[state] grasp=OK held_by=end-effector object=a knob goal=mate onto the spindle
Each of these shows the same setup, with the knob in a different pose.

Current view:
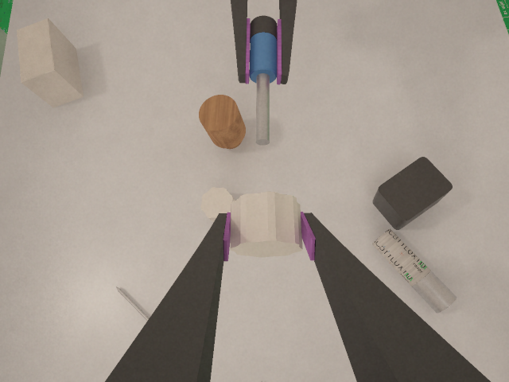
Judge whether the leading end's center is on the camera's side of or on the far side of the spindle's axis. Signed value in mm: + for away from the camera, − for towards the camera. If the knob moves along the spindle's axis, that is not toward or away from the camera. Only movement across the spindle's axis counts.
3.7

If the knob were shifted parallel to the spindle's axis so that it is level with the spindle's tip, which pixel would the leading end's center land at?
(265, 146)

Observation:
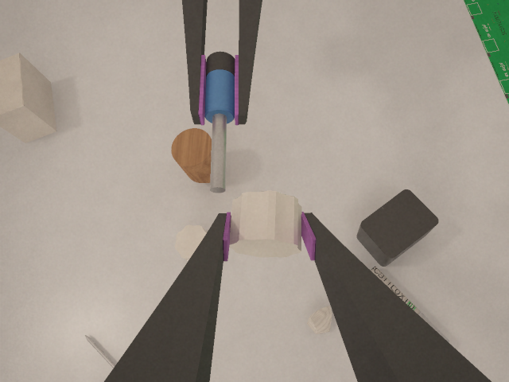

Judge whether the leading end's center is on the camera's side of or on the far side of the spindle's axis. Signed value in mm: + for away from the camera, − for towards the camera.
12.1

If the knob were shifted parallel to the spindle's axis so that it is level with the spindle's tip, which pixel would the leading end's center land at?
(266, 201)

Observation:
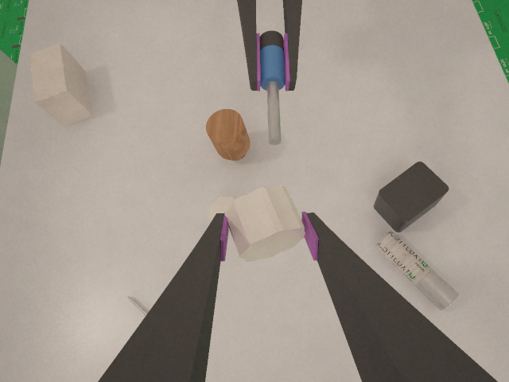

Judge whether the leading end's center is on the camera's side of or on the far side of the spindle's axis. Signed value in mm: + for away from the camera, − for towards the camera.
-8.1

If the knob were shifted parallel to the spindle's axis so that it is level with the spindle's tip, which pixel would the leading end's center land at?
(256, 133)

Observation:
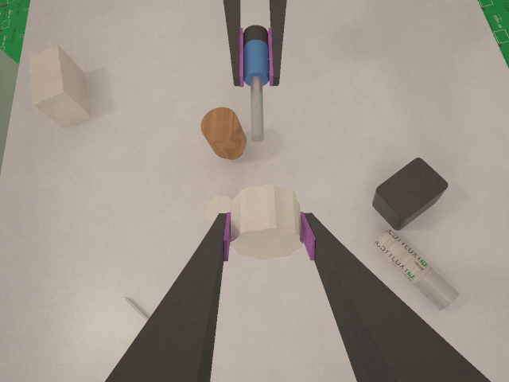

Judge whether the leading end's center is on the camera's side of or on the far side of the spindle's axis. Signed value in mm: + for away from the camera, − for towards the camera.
-2.8

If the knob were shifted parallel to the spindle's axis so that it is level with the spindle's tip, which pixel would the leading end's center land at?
(263, 135)

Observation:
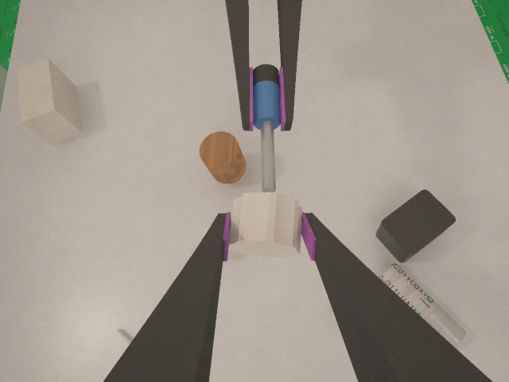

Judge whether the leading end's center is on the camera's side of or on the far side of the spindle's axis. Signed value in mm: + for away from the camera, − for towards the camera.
-1.7

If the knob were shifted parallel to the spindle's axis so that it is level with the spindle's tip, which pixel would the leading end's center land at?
(267, 189)

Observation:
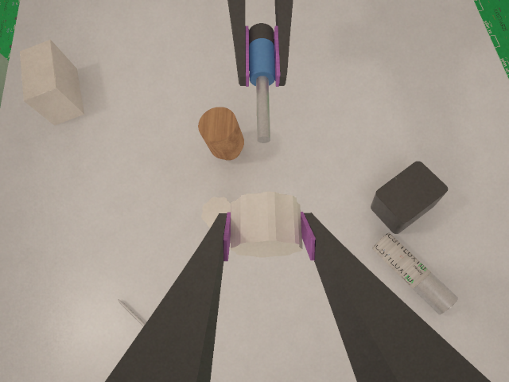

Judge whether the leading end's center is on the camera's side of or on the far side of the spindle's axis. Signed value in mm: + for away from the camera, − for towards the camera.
0.0

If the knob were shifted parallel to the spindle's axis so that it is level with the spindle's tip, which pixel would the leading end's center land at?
(263, 139)

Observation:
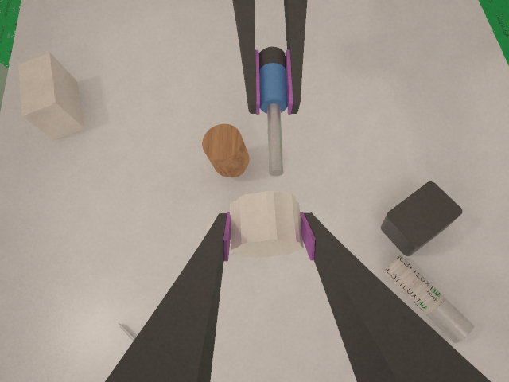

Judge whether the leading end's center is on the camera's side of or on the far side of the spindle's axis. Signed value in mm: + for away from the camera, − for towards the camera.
4.1

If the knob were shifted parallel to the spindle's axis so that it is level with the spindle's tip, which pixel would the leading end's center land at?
(263, 177)

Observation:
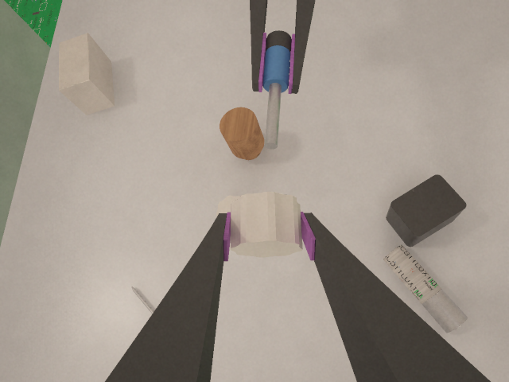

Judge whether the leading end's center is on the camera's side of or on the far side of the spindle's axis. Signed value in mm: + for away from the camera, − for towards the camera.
-4.1

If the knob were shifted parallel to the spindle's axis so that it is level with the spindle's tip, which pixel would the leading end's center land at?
(270, 141)
